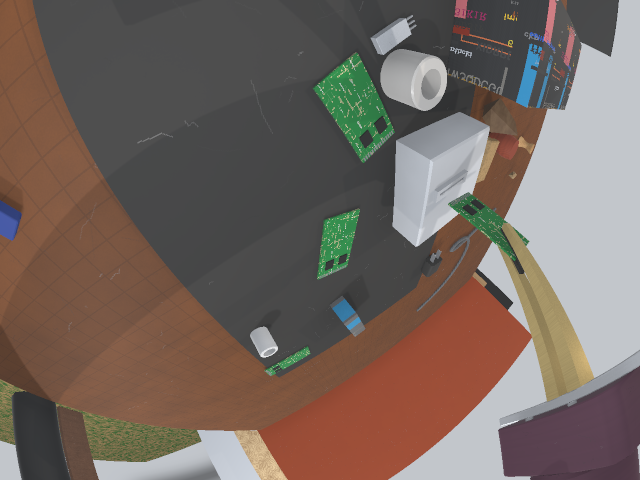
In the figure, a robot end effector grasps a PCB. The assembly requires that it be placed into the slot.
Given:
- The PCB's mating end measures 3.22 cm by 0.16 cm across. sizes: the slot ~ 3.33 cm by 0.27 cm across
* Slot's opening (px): [452, 186]
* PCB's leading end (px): [458, 197]
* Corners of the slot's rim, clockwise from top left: [440, 194], [464, 177], [463, 179], [440, 196]
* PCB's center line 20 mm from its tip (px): [477, 212]
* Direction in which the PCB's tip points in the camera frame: [-0.54, -0.62, 0.57]
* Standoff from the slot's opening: 7.5 mm
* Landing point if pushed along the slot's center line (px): [451, 192]

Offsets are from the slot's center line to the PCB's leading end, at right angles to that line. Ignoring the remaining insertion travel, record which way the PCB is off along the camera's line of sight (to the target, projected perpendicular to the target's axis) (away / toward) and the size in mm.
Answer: Away, 5.3 mm

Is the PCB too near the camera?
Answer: No

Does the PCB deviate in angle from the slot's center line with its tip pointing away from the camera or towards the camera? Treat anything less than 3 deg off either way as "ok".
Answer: ok

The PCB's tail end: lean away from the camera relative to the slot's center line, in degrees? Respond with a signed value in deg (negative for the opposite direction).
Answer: 1

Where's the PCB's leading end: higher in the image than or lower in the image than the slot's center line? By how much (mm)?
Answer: 4.9 mm lower
